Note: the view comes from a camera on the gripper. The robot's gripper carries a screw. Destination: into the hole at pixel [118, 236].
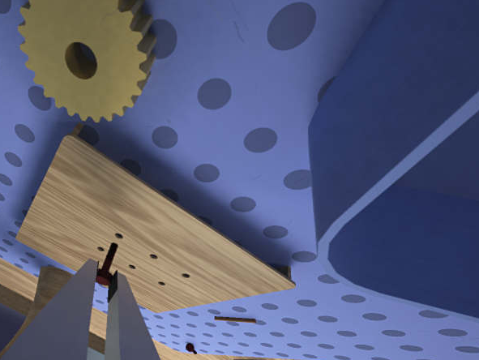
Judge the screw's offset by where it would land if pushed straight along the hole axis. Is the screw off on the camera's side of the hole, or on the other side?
the camera's side
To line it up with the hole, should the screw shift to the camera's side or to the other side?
the other side
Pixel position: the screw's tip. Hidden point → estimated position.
[114, 244]
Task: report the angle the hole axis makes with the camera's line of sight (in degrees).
59°
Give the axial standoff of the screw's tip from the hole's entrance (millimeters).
16 mm
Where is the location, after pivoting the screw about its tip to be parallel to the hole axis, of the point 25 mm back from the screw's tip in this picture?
[101, 279]
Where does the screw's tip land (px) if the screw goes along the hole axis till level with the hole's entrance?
[122, 224]
